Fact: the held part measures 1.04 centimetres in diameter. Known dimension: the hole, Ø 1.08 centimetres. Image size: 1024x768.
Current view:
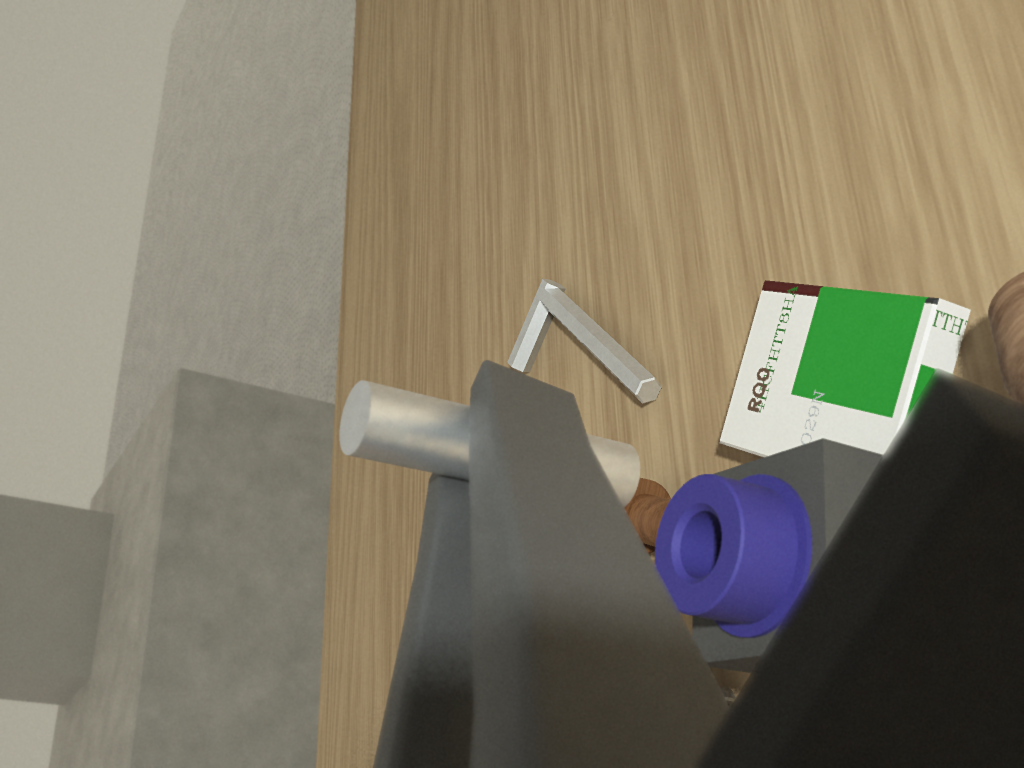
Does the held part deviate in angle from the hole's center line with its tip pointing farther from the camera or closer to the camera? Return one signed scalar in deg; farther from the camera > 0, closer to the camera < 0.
1
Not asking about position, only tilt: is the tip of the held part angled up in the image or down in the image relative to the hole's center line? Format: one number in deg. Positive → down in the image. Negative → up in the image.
0
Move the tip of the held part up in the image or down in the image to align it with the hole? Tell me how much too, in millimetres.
Down, 8 mm
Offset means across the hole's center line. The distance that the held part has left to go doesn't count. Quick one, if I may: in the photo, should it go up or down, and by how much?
Down, 8 mm
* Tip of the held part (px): (620, 476)
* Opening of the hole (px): (695, 543)
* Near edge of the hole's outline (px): (716, 548)
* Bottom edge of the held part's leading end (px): (613, 510)
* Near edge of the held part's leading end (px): (639, 480)
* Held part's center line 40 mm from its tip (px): (382, 423)
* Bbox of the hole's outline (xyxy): [675, 509, 717, 577]
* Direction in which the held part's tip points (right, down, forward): [0.86, 0.22, 0.46]
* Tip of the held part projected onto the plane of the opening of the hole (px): (706, 496)
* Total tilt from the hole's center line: 1°
